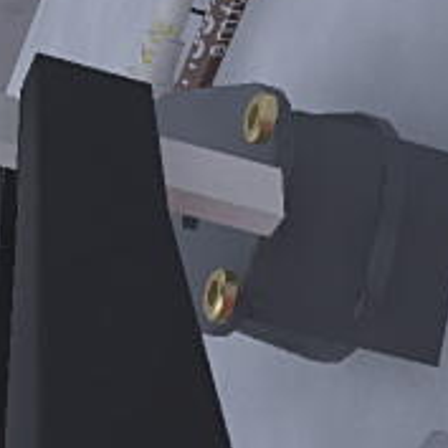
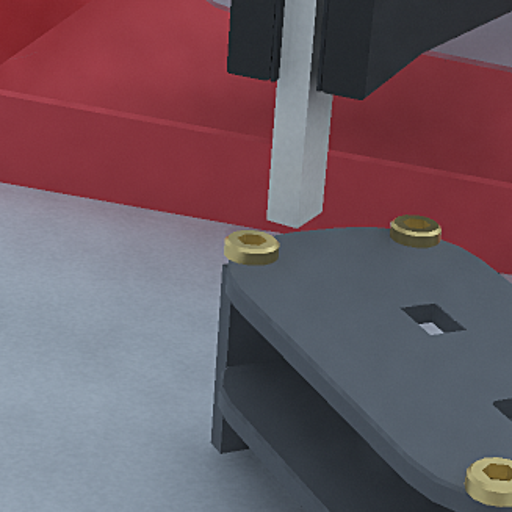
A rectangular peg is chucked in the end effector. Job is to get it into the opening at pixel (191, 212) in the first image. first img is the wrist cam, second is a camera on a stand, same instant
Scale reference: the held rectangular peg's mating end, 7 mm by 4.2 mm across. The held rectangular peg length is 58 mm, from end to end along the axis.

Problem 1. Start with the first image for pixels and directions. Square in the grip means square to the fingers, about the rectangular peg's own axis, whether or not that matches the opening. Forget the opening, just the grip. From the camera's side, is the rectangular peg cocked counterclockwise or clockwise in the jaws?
clockwise

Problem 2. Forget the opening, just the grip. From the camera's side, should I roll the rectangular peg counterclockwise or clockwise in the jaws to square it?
counterclockwise

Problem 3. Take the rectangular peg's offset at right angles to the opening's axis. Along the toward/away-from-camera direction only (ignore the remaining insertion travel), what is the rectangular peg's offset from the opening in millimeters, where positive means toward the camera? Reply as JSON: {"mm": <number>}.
{"mm": 31.0}

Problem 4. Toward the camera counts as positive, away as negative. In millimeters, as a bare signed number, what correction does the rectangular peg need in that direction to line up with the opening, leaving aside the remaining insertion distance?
-31.0

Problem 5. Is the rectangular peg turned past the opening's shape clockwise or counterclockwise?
clockwise

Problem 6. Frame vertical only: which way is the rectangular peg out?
Toward the top

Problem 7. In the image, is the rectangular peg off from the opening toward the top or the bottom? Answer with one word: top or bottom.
top

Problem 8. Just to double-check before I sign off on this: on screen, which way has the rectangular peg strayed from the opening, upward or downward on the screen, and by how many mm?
Upward, 3.9 mm
